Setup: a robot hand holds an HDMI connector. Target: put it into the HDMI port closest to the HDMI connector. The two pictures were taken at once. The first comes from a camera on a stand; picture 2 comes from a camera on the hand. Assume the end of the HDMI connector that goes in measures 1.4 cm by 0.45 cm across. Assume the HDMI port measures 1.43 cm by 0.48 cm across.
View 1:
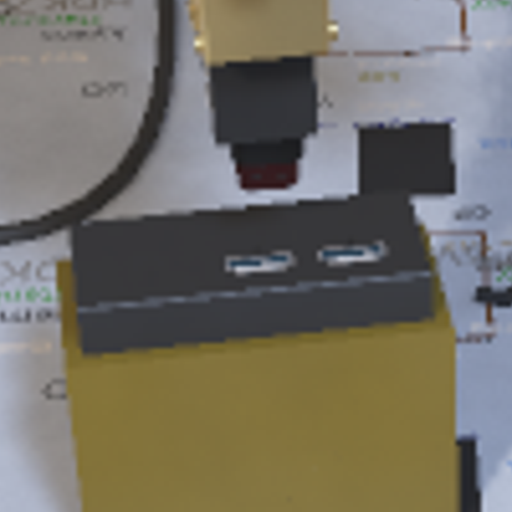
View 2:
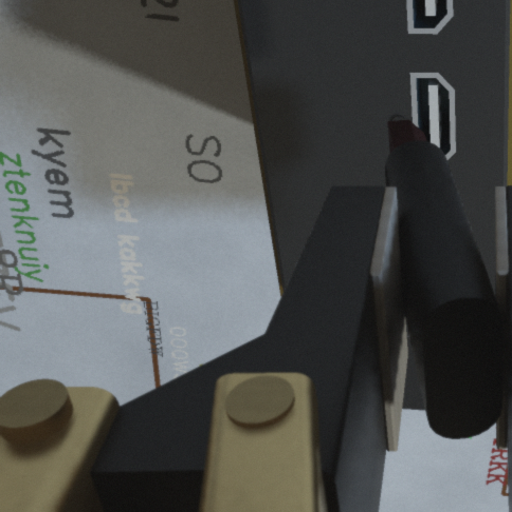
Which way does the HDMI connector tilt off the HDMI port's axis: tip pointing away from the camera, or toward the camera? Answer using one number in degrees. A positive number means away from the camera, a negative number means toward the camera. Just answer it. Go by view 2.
3
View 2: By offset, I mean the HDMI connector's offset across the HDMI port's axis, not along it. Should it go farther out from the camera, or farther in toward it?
Farther out from the camera, 3 mm.
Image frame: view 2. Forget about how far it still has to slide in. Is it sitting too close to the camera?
Yes
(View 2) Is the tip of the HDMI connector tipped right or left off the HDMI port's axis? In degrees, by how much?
Left, 11°
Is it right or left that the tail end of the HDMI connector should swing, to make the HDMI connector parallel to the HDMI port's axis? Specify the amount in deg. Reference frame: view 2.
Left, 11°
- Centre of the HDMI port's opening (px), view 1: [259, 263]
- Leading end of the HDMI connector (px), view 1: [268, 183]
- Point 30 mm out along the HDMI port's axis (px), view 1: [251, 153]
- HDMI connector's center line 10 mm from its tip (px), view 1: [267, 151]
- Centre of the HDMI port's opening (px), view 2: [433, 121]
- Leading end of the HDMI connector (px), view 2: [408, 167]
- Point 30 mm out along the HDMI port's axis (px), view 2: [421, 231]
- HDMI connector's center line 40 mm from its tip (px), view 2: [463, 370]
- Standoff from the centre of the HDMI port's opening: 20 mm
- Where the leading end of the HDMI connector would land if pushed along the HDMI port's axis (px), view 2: [418, 100]
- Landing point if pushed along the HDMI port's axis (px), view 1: [273, 257]
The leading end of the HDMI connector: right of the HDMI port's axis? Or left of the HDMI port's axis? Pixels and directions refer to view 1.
Right
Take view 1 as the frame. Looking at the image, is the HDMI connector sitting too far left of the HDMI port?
No
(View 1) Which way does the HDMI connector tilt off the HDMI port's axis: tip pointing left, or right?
Left
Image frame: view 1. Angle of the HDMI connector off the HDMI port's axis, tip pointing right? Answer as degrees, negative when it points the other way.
-2
